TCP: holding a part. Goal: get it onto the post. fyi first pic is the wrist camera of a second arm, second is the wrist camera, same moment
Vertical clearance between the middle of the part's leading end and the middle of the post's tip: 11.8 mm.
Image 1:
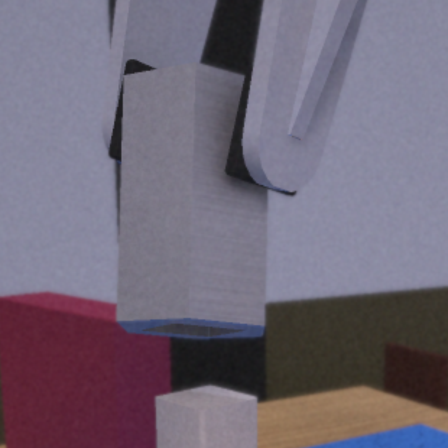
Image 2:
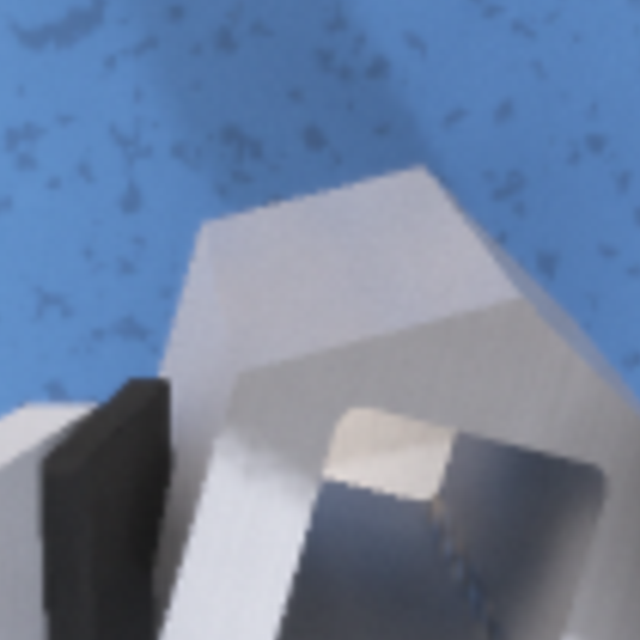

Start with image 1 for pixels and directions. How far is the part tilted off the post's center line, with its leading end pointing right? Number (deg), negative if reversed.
-3
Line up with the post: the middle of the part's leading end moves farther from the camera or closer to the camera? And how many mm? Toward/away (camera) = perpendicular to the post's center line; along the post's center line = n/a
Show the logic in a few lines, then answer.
Leading end at (193, 330), post at (206, 397)
Gap along the axis ≈ 11.8 mm
Pushed straight on, it lands at (194, 400)
Its miss has a component of 2.7 px closer to the camera
Scale that way ≈ 1.47 px/mm
Offset = 2.7 / 1.47 = 1.8 mm
So: 1.8 mm farther
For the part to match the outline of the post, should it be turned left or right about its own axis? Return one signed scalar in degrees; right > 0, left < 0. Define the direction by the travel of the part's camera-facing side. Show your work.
Across its leading end, its midline runs from (121, 323) to (258, 336)
Matched to the post, that would run from (129, 322) to (249, 337)
So it's rolled about 12° left
So: 12
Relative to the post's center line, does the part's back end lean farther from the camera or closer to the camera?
farther
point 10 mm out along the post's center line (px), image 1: (205, 339)
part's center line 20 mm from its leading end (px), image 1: (196, 209)
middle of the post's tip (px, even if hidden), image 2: (376, 419)
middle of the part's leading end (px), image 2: (360, 377)
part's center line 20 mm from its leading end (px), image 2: (396, 462)
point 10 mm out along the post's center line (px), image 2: (363, 421)
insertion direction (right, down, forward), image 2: [-0.04, 0.04, 1.00]
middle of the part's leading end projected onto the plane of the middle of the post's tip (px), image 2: (376, 377)
